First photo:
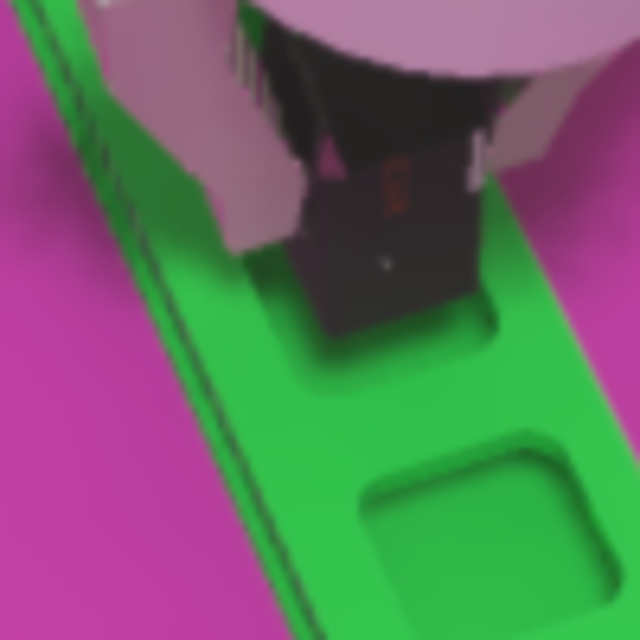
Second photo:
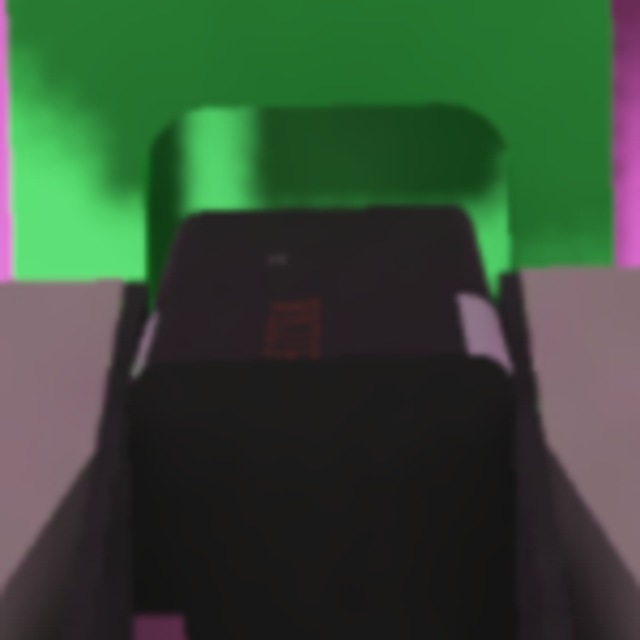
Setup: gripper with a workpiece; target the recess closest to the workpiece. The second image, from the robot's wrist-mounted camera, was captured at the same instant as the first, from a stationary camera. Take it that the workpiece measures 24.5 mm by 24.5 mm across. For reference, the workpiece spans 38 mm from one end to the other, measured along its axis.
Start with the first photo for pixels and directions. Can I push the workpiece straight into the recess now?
Yes. It's lined up and straight, so guide it straight in.

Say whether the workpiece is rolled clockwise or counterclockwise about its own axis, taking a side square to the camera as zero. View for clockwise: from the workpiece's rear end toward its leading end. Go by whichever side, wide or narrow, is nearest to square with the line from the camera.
Counterclockwise
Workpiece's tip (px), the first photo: (375, 252)
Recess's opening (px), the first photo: (371, 291)
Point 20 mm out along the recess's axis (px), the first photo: (370, 208)
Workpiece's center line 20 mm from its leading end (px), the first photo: (375, 166)
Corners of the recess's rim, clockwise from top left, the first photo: (231, 240), (431, 177), (512, 342), (308, 408)
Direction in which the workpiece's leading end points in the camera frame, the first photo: [-0.03, 0.43, 0.90]
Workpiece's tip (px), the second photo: (328, 353)
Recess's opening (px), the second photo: (330, 287)
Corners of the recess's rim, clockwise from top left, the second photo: (141, 109), (510, 101), (516, 462), (151, 471)
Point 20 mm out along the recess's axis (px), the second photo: (327, 361)
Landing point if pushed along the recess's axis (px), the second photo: (330, 309)
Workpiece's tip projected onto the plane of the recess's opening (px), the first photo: (375, 301)
